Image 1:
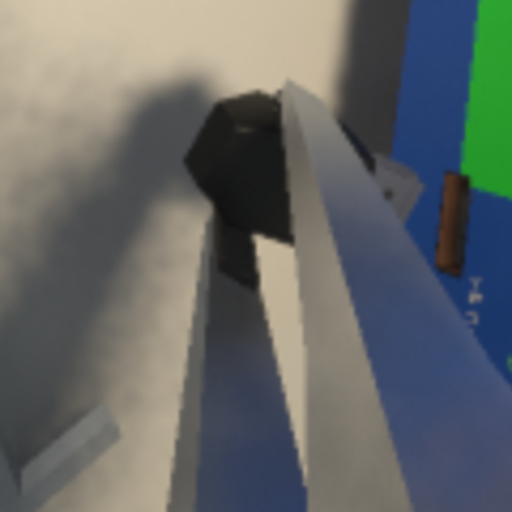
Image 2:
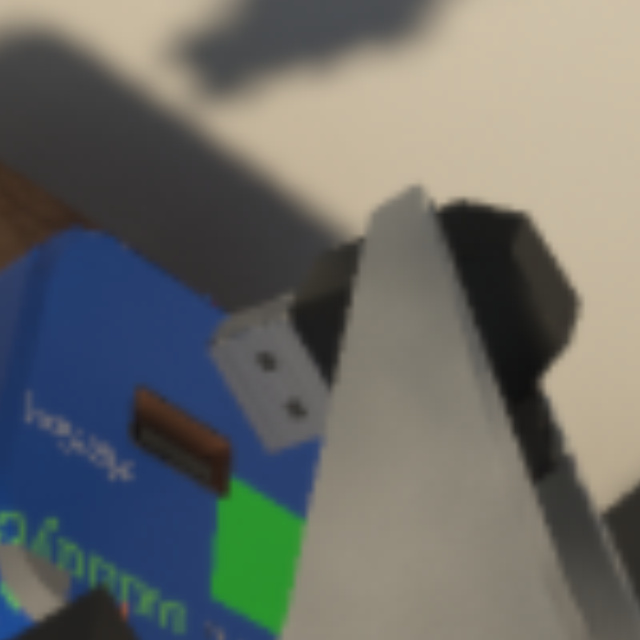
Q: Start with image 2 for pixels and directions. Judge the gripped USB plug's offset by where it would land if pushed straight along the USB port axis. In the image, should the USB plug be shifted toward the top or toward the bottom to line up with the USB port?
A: Toward the bottom
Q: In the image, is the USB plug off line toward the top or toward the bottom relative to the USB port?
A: Toward the top
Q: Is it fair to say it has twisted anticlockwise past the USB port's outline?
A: No
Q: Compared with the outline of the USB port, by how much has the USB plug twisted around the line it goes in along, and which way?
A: Clockwise, 24.8°.
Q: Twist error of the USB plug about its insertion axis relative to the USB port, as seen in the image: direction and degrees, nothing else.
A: clockwise 24.8°
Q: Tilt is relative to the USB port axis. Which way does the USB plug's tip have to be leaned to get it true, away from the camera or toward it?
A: Away
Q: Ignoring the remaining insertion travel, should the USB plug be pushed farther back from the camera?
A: No.
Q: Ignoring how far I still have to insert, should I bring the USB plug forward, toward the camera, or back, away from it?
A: I should bring it forward.
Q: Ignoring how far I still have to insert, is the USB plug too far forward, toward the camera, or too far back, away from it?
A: It's too far back.
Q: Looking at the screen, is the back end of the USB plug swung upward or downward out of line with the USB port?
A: downward
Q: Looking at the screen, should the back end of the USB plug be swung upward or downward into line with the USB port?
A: upward
